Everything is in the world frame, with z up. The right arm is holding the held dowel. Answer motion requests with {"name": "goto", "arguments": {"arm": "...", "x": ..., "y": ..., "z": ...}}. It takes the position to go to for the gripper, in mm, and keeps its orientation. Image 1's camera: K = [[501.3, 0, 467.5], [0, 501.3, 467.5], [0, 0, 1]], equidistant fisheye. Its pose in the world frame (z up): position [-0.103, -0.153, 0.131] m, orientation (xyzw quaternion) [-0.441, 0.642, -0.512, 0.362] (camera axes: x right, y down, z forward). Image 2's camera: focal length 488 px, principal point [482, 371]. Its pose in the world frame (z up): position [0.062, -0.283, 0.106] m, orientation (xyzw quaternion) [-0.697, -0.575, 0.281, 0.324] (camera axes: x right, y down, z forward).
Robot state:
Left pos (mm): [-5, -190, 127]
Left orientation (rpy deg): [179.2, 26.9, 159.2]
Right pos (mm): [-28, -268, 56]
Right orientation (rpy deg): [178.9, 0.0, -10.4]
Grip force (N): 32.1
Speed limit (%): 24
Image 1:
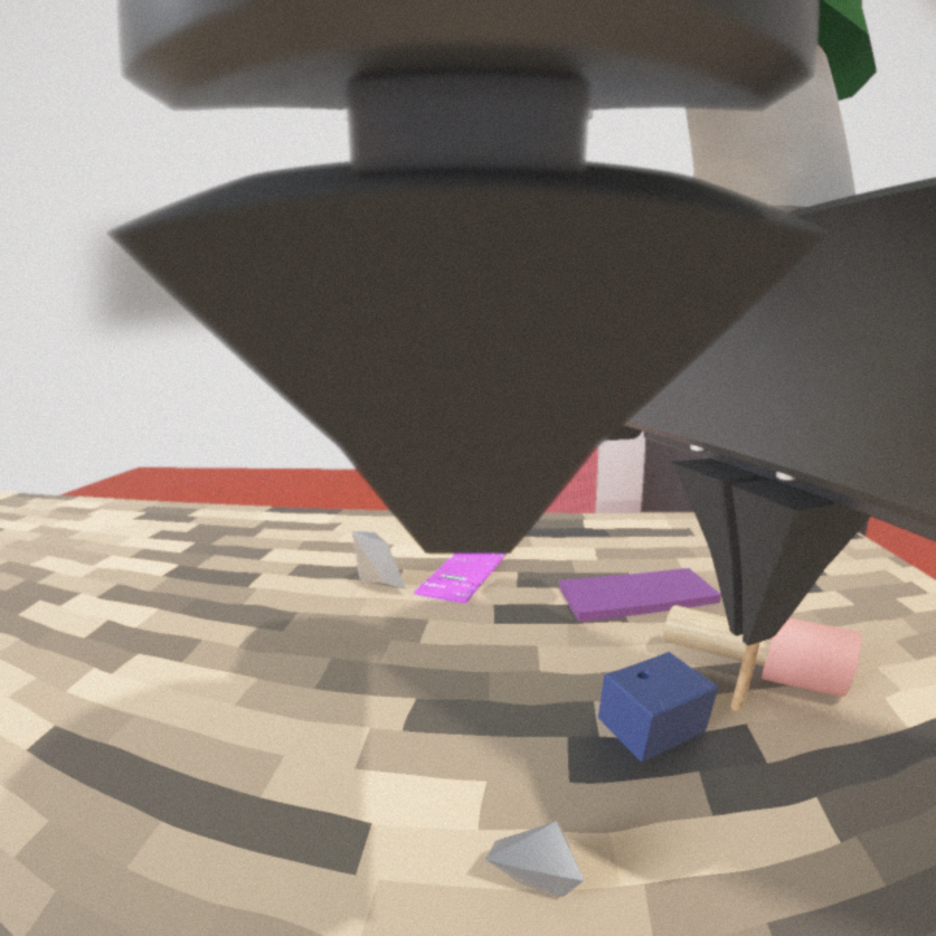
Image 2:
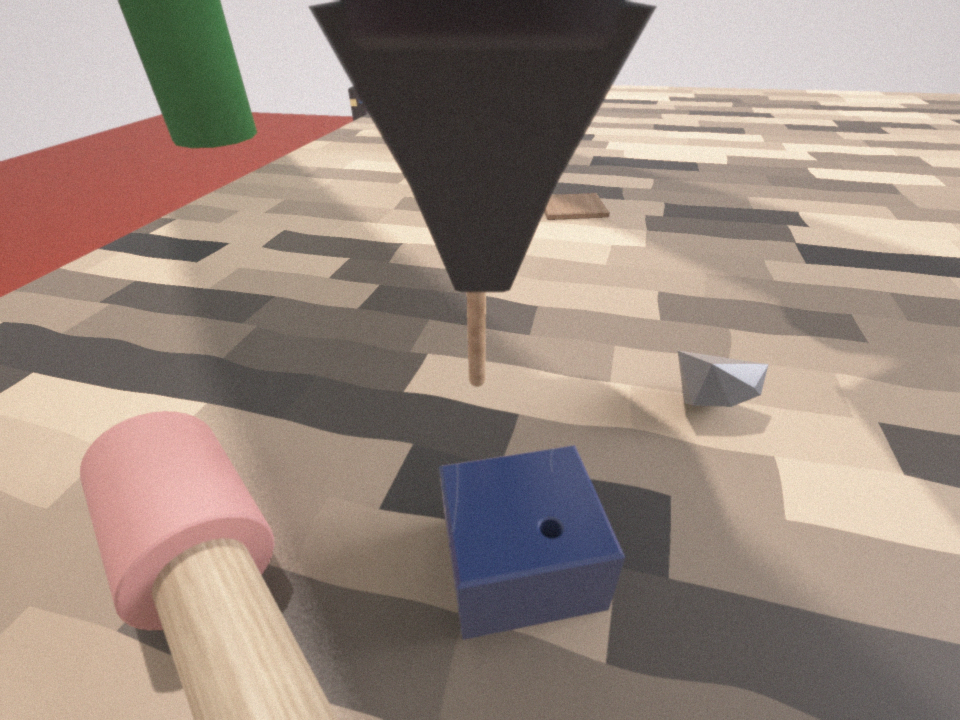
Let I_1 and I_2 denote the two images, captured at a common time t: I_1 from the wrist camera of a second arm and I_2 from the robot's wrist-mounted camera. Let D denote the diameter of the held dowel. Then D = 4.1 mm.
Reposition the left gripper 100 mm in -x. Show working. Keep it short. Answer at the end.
Now at [-5, -190, 127]
Move by [-100, 0, 0]
x: -5 - 100 = -105
y: -190 + 0 = -190
z: 127 + 0 = 127
So: {"name": "goto", "arguments": {"arm": "left", "x": -105, "y": -190, "z": 127}}

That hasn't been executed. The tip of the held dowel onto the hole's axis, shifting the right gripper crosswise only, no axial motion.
{"name": "goto", "arguments": {"arm": "right", "x": 10, "y": -260, "z": 56}}
